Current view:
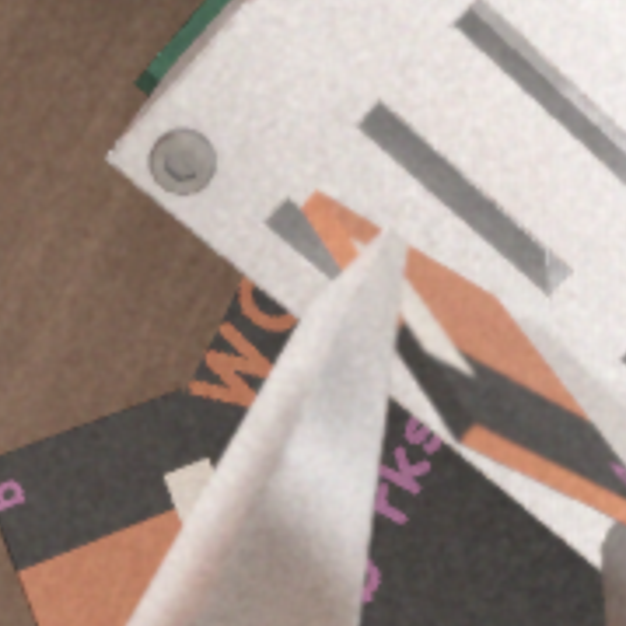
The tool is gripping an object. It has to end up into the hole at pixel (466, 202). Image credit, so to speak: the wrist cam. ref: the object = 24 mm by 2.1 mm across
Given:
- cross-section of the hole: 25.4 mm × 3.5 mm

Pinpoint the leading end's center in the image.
[403, 253]
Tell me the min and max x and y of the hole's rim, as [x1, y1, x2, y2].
[355, 101, 573, 298]
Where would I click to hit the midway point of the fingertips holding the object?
[507, 392]
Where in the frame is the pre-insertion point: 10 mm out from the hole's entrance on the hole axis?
[464, 239]
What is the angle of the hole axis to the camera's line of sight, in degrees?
20
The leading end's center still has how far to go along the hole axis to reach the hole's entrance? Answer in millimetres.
13.0 mm
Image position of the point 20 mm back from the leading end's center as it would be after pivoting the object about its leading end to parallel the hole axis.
[388, 347]
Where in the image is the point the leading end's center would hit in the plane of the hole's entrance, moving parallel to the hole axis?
[410, 203]
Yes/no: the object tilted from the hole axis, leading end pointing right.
No
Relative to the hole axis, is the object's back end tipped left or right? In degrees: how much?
27 deg right
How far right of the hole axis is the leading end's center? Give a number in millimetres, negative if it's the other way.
-5.3
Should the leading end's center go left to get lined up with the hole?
No
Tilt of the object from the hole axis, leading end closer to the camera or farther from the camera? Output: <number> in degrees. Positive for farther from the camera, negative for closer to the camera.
-12
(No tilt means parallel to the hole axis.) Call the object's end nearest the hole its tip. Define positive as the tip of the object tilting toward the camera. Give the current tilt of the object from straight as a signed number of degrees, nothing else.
12
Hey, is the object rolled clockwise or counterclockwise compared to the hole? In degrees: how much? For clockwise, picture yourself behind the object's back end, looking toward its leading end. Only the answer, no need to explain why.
1 deg counterclockwise
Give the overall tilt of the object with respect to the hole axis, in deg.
30
